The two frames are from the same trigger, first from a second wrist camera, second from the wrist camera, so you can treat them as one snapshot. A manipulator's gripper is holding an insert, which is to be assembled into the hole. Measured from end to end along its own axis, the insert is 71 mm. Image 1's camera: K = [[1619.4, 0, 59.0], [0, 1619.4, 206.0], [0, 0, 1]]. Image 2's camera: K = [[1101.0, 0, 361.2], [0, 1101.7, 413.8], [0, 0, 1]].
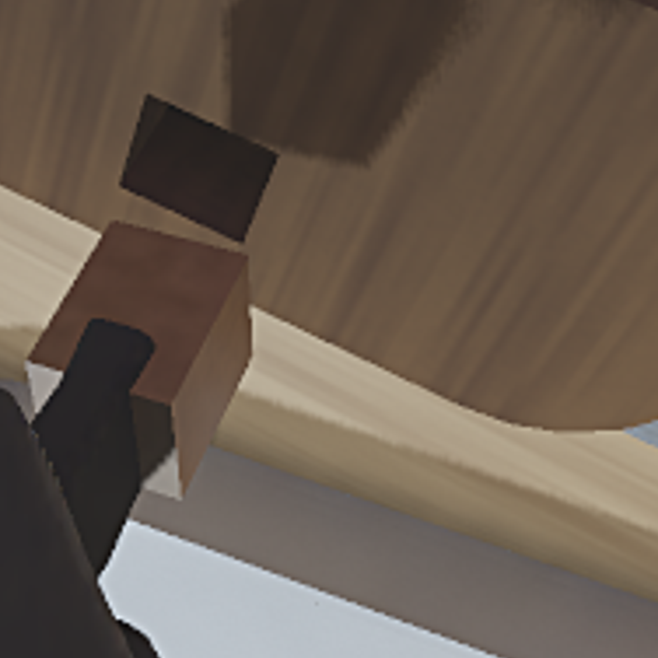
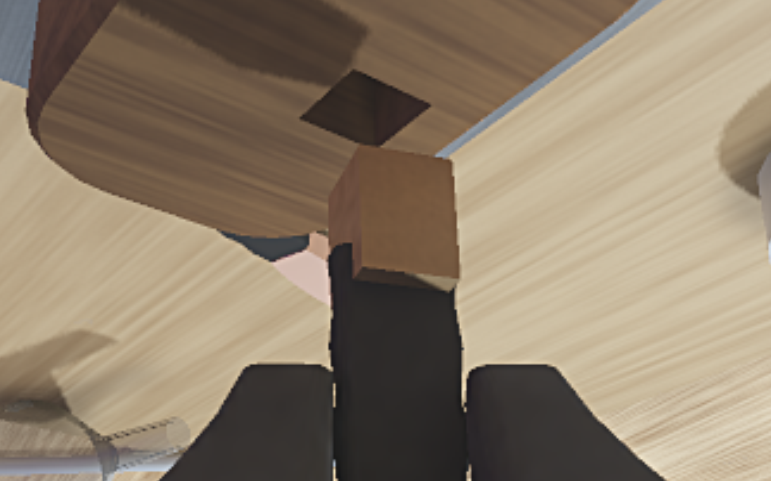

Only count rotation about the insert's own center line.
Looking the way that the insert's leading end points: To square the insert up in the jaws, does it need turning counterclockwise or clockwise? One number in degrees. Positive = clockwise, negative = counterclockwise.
-18.0
